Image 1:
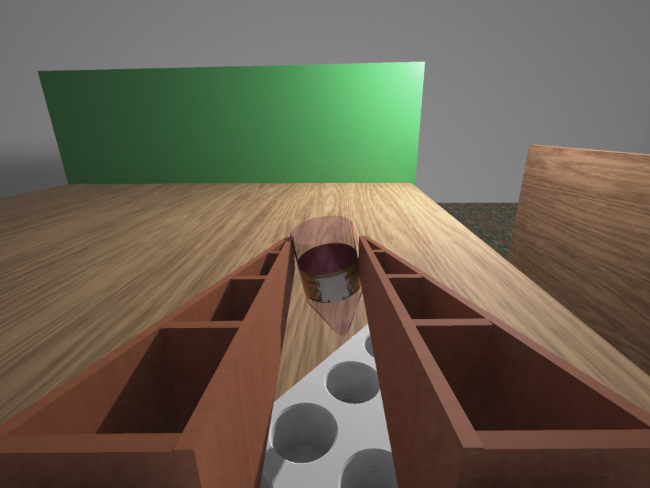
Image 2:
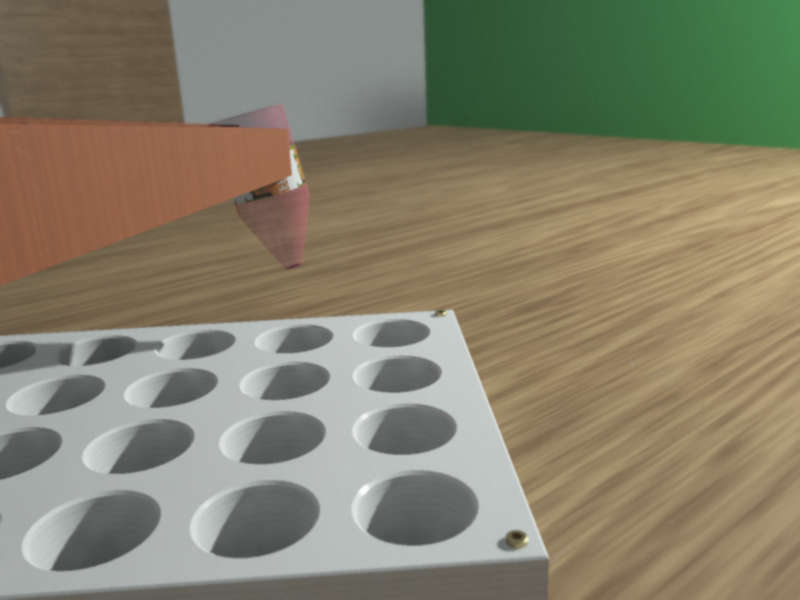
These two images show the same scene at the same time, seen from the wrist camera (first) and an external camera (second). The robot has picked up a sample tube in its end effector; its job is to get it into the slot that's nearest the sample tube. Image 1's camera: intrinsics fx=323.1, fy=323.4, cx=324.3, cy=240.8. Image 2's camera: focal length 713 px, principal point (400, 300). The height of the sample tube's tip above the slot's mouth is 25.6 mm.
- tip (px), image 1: (342, 330)
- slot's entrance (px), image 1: (352, 380)
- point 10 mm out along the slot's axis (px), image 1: (352, 364)
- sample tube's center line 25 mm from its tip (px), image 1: (333, 290)
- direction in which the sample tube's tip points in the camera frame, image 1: [0.18, 0.87, 0.45]
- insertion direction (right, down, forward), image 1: [0.01, 0.94, 0.33]
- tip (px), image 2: (293, 266)
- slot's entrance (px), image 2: (294, 338)
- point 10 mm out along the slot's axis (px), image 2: (292, 313)
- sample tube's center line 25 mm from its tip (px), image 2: (272, 201)
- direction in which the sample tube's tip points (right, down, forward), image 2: [0.26, 0.92, 0.28]
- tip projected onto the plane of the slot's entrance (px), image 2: (299, 330)
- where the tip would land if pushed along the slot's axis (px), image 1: (341, 372)
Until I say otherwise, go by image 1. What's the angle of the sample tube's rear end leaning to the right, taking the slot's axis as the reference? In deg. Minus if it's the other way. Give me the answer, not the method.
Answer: -9
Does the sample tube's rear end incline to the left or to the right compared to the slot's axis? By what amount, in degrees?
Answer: left, 9 degrees
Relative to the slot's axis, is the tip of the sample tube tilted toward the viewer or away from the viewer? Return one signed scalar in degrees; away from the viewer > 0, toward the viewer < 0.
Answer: +9
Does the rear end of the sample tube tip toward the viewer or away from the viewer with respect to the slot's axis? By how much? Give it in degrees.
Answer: toward, 9 degrees
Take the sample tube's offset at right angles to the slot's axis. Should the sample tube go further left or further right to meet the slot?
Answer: right
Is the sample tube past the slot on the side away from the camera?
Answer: Yes
